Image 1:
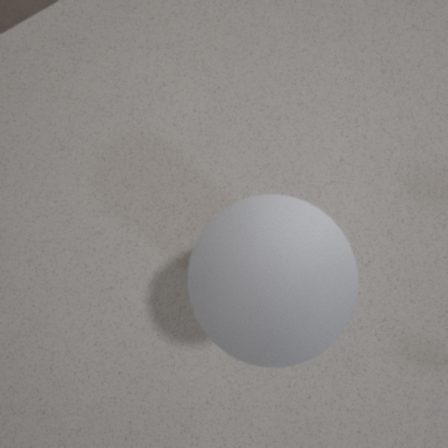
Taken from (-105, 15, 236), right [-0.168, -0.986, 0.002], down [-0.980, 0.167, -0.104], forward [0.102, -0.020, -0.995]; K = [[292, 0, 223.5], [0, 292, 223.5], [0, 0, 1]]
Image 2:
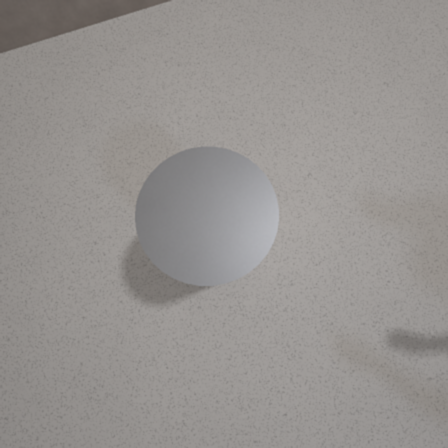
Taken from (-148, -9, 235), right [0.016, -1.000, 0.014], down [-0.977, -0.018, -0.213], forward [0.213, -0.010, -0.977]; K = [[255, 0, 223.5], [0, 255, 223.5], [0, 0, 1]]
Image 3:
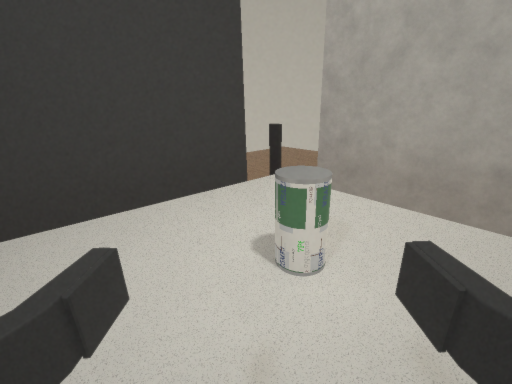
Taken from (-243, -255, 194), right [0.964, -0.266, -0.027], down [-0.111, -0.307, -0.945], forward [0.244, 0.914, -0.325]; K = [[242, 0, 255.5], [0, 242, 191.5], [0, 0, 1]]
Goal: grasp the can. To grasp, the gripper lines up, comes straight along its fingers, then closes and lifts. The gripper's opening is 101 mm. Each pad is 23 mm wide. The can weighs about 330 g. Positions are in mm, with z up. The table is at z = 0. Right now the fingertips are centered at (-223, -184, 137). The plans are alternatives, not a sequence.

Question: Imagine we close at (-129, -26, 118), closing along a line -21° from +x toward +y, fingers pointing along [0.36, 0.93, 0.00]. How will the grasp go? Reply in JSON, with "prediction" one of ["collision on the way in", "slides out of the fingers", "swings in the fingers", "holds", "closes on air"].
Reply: {"prediction": "slides out of the fingers"}

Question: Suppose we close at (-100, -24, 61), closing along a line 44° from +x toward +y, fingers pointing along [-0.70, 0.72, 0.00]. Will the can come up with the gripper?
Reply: No

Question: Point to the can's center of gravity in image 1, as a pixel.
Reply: (255, 269)
